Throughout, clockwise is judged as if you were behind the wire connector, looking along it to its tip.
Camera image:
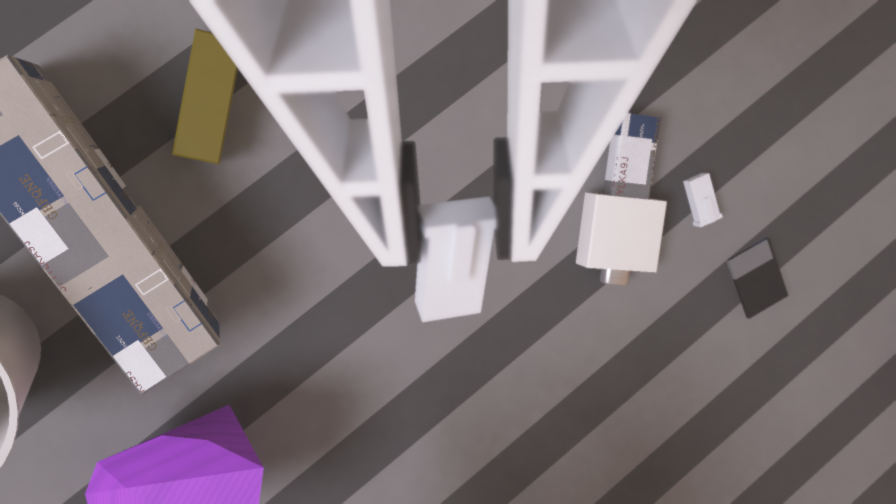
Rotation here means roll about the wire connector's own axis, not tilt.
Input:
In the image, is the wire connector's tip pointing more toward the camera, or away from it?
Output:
Away
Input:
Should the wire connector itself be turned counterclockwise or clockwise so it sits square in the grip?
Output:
Clockwise
